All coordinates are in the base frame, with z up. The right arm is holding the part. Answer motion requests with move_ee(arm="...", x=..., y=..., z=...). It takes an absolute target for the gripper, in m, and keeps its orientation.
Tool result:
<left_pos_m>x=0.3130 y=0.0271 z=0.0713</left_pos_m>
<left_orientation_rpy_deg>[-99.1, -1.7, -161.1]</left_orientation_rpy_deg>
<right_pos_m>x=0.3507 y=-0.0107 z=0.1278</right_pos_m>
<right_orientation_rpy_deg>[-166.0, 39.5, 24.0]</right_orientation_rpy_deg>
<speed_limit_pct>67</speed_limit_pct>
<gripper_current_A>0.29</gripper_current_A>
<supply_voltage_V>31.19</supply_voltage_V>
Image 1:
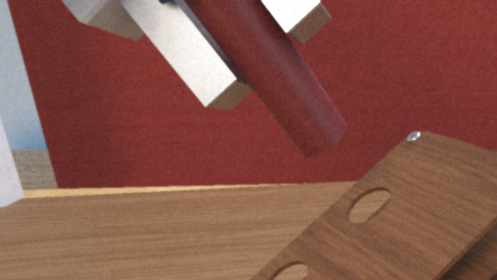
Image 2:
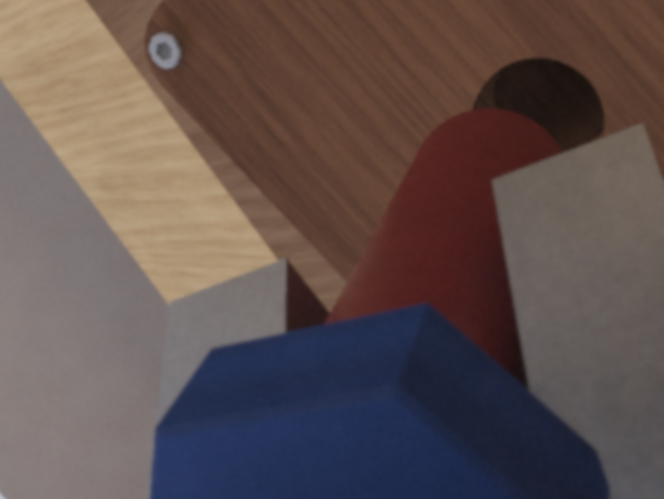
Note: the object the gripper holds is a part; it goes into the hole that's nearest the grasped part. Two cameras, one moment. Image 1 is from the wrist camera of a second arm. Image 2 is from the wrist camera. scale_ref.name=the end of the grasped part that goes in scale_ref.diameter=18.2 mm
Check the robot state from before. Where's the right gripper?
x=0.3507 y=-0.0107 z=0.1278
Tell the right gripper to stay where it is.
move_ee(arm="right", x=0.3507, y=-0.0107, z=0.1278)
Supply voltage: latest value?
31.19 V
